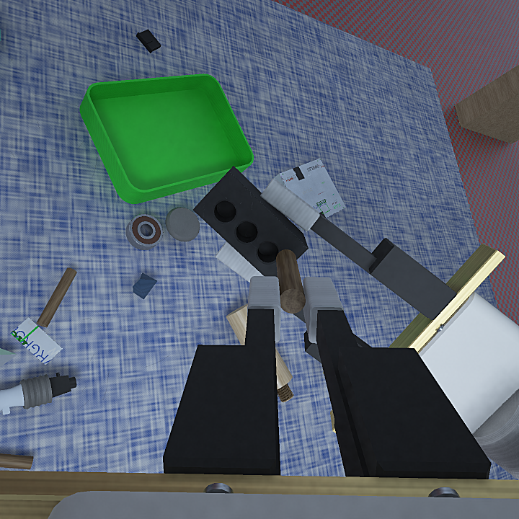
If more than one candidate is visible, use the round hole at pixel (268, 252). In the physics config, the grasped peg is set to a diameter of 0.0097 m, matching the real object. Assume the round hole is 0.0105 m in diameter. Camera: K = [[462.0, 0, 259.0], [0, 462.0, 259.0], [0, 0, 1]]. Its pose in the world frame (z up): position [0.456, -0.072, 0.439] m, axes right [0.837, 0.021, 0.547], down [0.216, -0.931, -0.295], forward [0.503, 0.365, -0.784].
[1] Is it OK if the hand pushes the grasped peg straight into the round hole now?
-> No. Shift the grasped peg 8 mm left and 3 mm closer to the camera. Then slide it straight in.

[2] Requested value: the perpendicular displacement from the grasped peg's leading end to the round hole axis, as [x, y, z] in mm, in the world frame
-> [-8.0, 1.7, -3.7]

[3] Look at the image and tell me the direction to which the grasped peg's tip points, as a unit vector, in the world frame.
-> [0.43, 0.61, -0.66]

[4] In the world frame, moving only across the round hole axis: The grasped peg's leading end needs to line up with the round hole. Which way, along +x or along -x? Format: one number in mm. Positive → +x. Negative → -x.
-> -8

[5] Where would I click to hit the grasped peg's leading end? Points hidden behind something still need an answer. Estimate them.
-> (286,259)

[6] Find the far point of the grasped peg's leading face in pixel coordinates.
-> (286,268)

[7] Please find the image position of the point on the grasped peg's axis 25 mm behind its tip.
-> (288,275)

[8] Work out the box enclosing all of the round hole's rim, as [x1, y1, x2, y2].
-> [257, 242, 278, 262]

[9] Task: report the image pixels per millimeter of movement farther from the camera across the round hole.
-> 2.0

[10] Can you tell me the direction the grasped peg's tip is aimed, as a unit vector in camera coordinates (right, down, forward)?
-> [0.01, -0.28, 0.96]

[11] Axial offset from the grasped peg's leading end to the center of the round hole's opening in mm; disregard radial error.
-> 3 mm

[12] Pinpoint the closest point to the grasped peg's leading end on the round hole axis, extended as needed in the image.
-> (268,254)

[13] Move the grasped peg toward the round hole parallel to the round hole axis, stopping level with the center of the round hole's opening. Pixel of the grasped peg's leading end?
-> (285,257)
